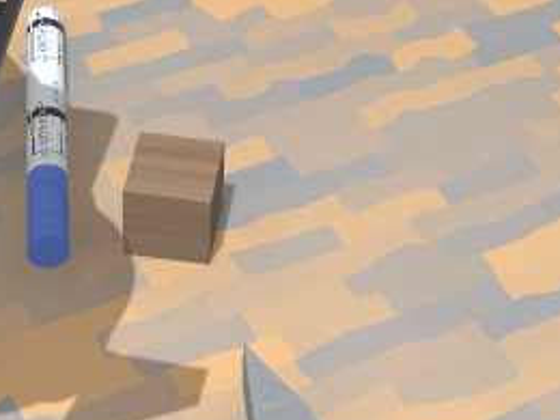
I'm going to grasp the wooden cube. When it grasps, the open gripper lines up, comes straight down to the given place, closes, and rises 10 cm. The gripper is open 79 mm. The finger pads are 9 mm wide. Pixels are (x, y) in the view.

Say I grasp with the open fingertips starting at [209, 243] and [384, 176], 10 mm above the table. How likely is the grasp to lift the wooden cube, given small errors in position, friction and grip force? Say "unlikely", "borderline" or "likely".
unlikely
